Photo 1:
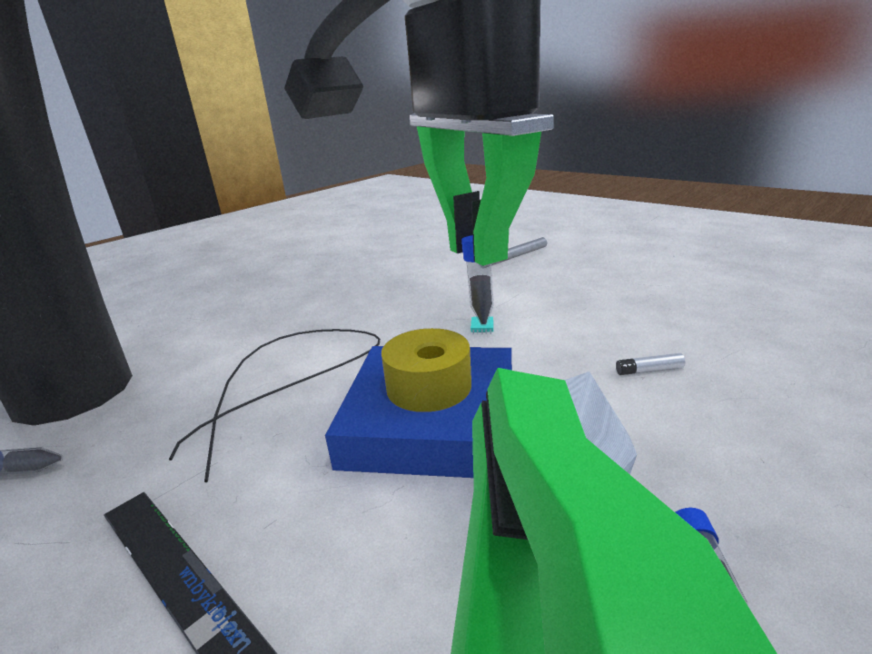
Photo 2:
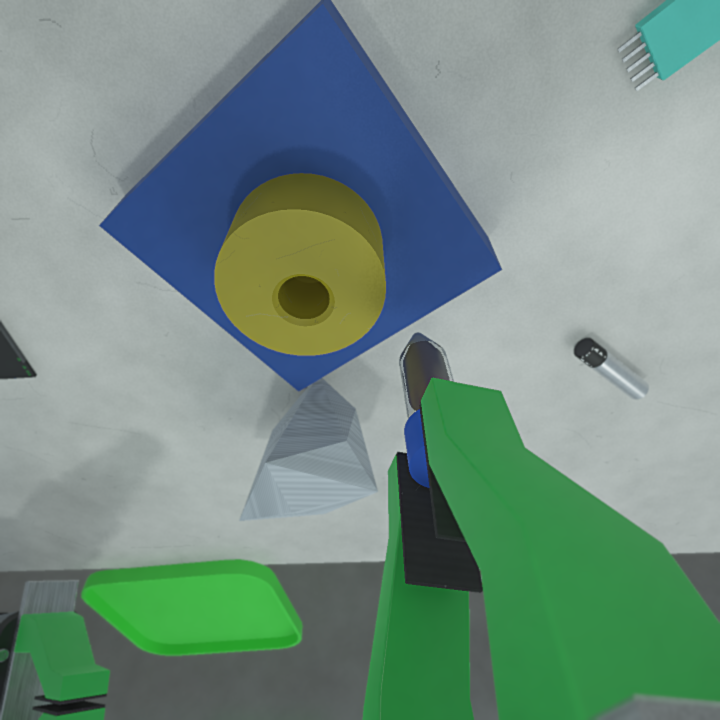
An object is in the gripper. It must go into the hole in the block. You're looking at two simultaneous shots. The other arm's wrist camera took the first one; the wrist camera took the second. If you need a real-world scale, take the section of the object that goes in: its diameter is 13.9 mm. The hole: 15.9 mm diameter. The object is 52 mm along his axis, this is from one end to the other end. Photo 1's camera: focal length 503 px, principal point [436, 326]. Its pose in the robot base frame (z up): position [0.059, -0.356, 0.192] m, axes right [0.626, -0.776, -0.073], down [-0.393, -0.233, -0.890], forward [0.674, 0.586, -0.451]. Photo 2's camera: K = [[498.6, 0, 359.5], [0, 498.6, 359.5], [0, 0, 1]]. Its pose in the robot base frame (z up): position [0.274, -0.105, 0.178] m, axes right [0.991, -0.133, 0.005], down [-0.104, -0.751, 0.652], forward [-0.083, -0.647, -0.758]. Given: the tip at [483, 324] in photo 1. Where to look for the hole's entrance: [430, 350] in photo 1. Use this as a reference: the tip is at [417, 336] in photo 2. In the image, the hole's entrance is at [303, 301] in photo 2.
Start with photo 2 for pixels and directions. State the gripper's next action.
Tilt the object's rear end 4.8° further from the camera, pivoting on its tip. Shift the object 34.9 mm to the left and 10.1 mm nearer to the camera. Then slide it straight in.
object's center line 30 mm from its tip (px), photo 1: [479, 276]
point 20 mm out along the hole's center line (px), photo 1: [427, 318]
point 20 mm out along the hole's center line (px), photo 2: [297, 342]
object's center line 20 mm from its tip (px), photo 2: [426, 376]
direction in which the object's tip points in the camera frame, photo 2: [-0.03, -0.59, 0.81]
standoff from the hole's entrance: 5.4 mm
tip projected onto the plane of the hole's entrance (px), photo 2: [416, 326]
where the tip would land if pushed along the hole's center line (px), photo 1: [484, 332]
